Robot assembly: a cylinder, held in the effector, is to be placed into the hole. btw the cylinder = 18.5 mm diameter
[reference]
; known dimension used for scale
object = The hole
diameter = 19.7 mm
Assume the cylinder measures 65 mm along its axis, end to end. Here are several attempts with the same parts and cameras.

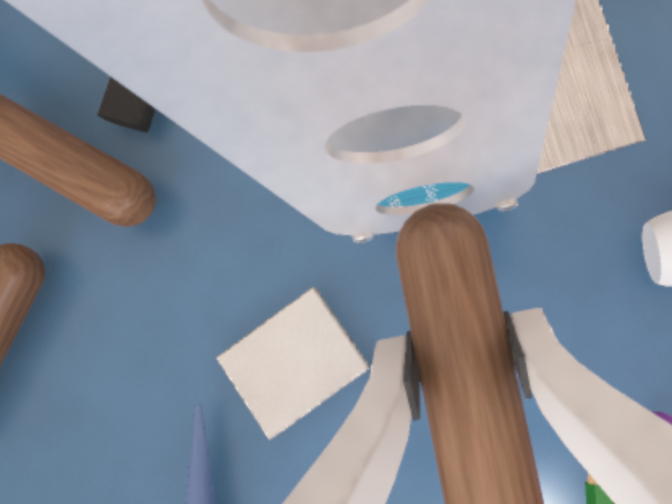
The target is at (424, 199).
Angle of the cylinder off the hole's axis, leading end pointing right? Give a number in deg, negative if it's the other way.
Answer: 0

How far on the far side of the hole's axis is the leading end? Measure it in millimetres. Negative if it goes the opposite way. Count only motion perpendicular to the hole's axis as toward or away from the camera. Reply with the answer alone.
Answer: 2.9

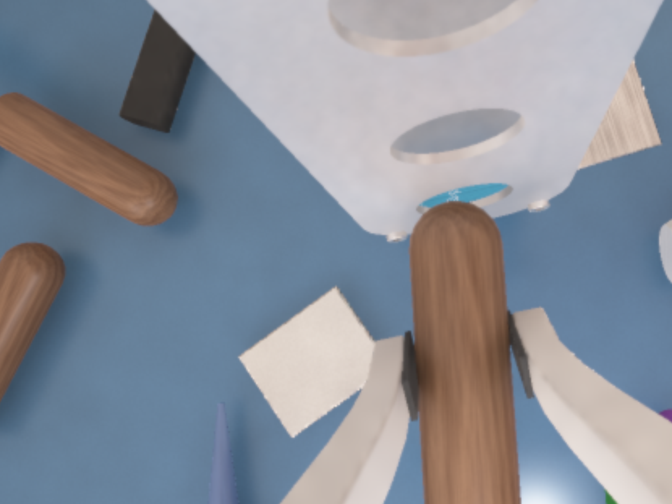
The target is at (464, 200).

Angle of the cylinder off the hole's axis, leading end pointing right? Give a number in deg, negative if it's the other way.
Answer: 8

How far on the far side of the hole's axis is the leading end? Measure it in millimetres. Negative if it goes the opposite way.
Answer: -1.6

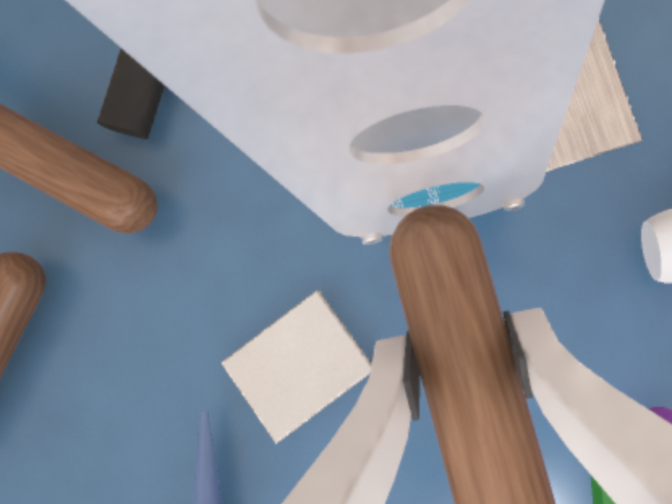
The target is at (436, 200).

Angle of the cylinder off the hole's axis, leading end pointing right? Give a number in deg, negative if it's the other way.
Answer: -3

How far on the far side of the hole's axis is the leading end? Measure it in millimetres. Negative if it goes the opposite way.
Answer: 0.9

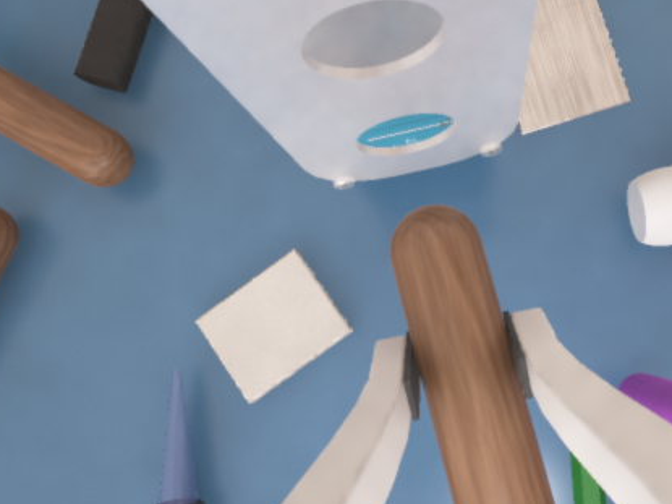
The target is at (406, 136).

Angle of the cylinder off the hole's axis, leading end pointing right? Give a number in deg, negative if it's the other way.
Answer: -3

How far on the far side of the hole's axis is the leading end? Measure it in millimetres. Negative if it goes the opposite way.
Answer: 7.2

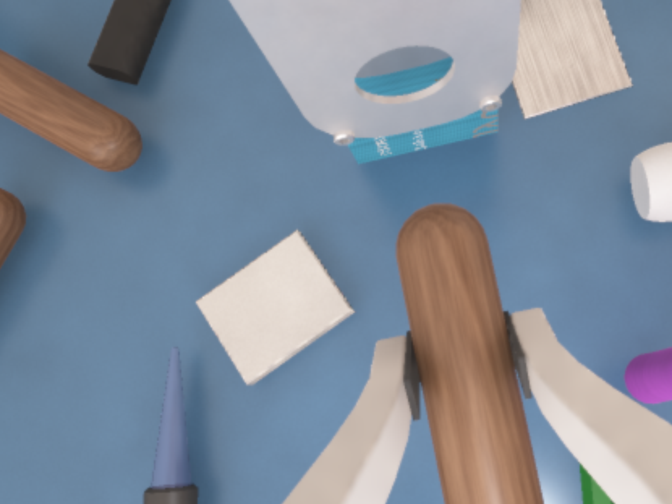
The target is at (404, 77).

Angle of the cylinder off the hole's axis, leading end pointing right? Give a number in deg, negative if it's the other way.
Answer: 0

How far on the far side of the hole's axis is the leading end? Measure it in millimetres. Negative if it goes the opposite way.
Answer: 9.3

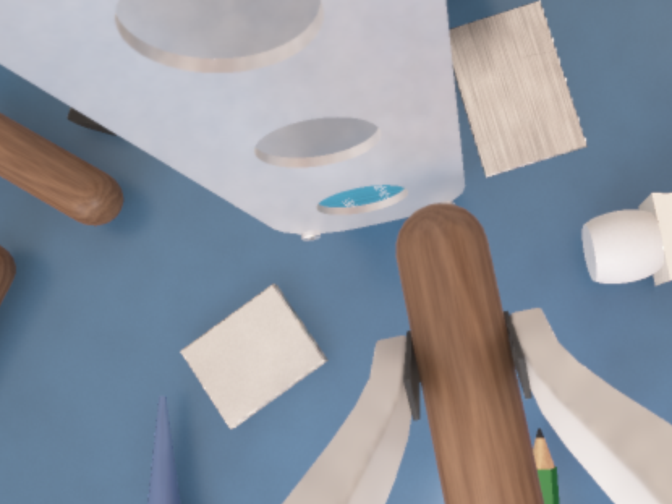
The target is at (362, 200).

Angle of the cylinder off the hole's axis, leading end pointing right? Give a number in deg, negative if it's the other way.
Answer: 0

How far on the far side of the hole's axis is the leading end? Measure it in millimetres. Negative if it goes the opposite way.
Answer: -7.6

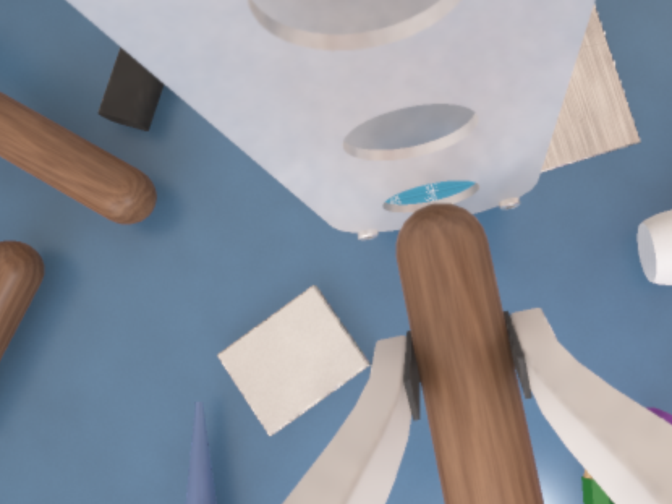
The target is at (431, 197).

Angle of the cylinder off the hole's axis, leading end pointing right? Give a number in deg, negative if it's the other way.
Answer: 0

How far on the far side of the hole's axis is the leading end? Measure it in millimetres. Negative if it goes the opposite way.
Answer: 0.0

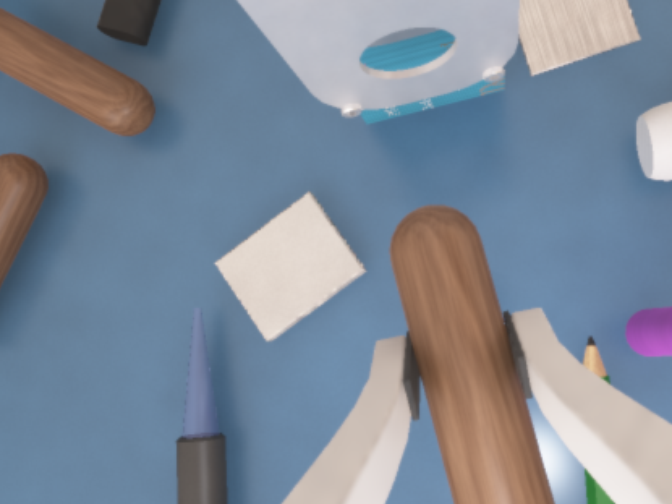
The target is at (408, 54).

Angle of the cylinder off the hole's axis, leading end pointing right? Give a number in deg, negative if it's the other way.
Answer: -3

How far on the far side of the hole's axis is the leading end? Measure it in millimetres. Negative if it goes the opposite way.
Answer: 4.4
